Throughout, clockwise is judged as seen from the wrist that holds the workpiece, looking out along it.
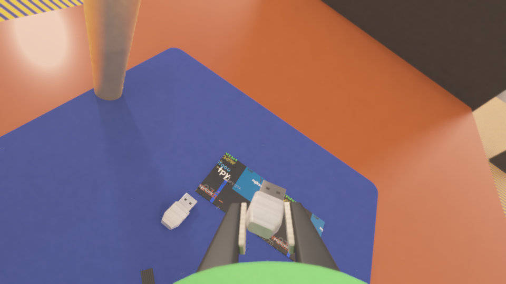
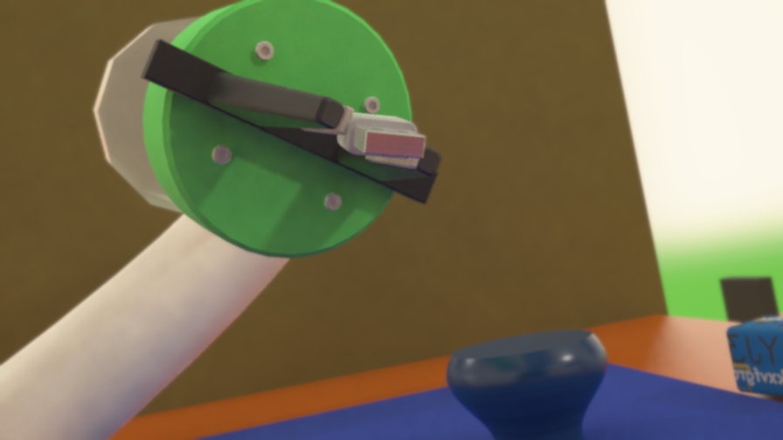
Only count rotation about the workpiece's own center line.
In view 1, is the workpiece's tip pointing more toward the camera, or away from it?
Away
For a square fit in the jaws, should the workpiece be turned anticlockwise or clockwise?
Anticlockwise
